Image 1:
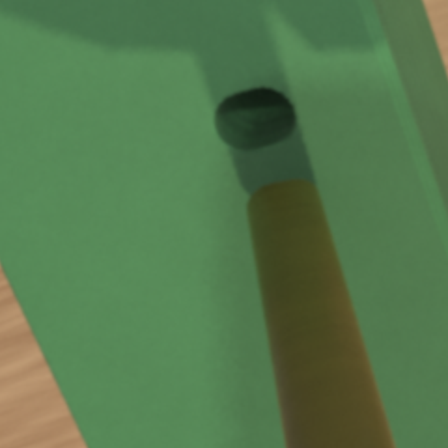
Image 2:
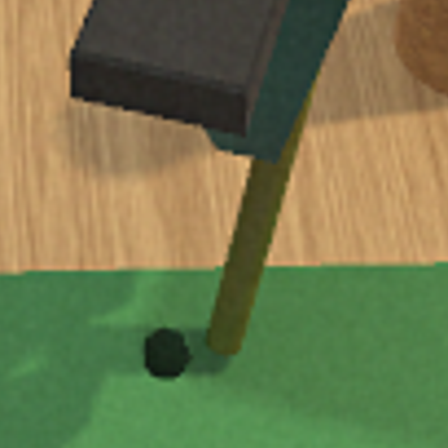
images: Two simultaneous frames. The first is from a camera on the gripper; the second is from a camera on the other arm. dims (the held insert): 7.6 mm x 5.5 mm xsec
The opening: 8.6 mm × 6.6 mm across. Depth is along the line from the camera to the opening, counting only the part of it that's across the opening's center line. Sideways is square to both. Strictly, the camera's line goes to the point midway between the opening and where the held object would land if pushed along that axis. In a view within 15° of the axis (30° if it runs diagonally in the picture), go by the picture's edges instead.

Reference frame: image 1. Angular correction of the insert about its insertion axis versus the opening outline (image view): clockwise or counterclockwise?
counterclockwise

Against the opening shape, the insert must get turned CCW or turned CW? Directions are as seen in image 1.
CCW

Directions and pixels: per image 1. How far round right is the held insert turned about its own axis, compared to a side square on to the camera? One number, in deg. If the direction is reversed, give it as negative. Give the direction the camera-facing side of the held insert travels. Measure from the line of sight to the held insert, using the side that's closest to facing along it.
8

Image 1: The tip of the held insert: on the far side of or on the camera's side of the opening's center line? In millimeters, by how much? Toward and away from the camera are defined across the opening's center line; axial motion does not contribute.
Far side, 6 mm
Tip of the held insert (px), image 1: x=283, y=204
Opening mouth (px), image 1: x=254, y=120
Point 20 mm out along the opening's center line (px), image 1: x=197, y=230
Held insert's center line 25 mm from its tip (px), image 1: x=328, y=394
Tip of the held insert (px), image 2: x=224, y=338
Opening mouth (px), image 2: x=166, y=353
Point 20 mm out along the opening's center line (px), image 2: x=166, y=279
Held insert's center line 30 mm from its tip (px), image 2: x=269, y=173
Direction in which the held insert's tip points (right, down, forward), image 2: [-0.21, 0.73, 0.65]
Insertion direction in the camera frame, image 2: [-0.05, 0.52, 0.85]
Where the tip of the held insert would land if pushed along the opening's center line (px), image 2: x=224, y=347
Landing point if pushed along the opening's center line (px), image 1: x=288, y=190
